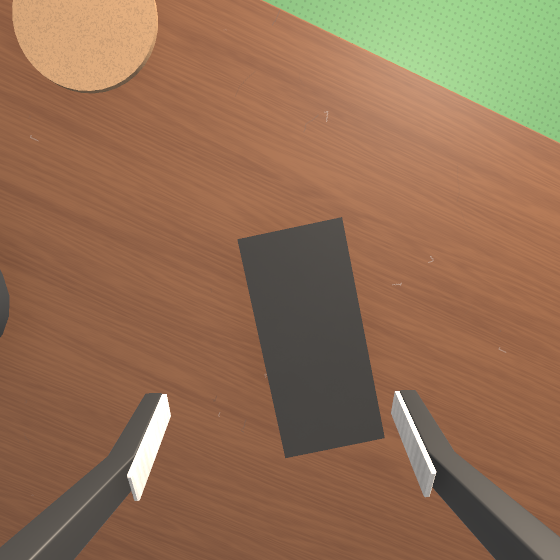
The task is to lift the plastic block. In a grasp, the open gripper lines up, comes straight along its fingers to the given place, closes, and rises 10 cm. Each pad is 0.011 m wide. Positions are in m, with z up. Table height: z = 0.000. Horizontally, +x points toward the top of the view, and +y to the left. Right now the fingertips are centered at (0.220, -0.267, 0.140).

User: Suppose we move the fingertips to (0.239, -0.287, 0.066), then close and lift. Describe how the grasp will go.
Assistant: It's held firmly, and lifts cleanly.

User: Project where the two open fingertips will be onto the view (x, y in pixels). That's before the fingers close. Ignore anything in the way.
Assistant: (245, 315) and (385, 313)
